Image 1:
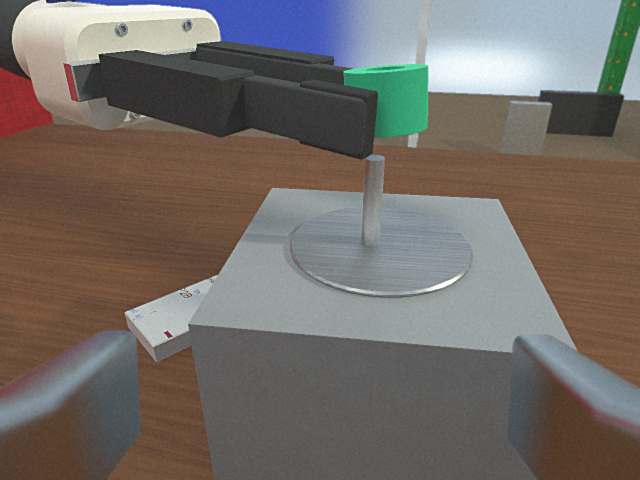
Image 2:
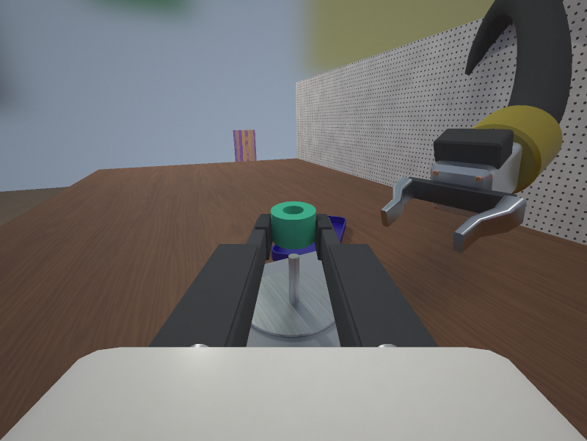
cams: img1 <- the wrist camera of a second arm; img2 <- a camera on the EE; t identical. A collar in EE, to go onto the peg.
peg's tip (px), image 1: (374, 157)
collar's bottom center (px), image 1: (386, 128)
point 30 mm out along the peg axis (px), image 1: (380, 66)
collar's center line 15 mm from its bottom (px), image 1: (385, 81)
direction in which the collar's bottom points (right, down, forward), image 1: [0.08, 0.91, 0.41]
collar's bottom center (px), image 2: (293, 238)
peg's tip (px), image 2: (293, 256)
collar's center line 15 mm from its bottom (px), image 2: (293, 216)
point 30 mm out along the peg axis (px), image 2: (293, 210)
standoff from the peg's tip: 10.6 mm
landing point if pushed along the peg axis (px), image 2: (293, 253)
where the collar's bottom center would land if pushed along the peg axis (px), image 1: (384, 159)
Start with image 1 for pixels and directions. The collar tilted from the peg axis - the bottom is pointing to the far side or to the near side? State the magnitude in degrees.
near side, 3°
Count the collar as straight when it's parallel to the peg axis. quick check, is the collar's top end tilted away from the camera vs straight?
yes
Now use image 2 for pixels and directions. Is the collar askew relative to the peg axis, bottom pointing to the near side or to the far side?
far side
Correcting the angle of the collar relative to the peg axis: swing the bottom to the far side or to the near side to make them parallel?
near side
